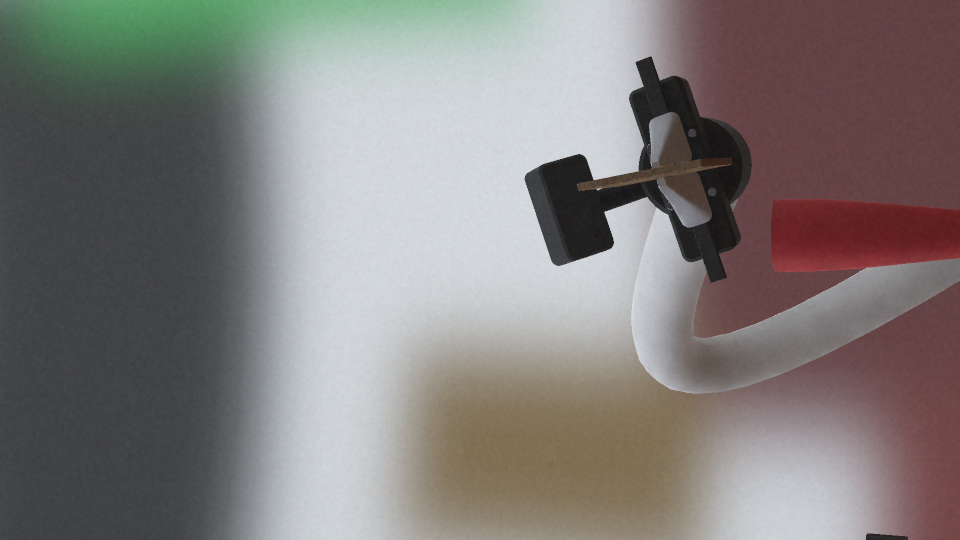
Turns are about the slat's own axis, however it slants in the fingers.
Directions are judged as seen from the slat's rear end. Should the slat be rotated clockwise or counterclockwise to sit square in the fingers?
Clockwise
